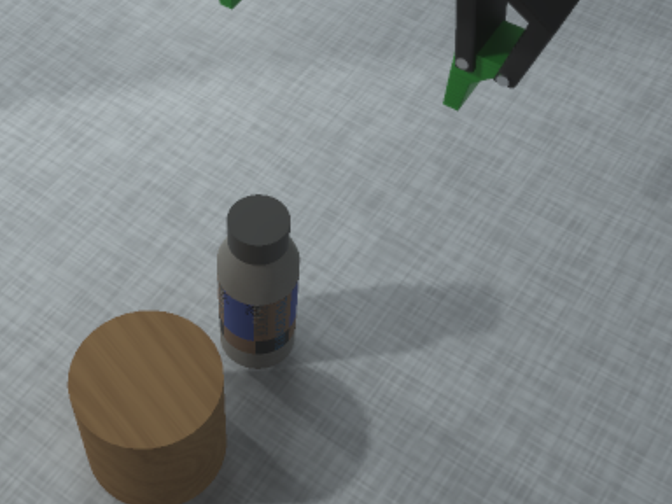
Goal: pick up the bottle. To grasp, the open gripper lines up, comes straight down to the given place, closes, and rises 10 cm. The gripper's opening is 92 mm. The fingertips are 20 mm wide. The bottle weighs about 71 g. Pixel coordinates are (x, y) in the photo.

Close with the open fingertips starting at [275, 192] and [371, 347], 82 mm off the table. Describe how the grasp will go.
A finger catches its edge, and pushes it aside.
